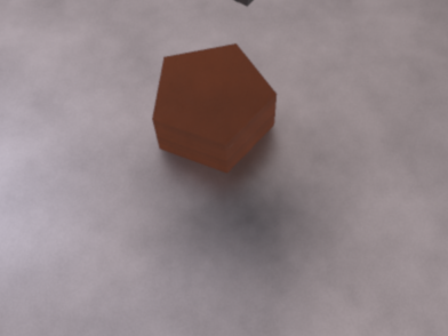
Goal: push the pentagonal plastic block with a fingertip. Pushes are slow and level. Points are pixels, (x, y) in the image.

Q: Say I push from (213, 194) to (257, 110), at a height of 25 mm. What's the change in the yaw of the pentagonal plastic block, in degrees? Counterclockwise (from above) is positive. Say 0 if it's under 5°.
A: 36
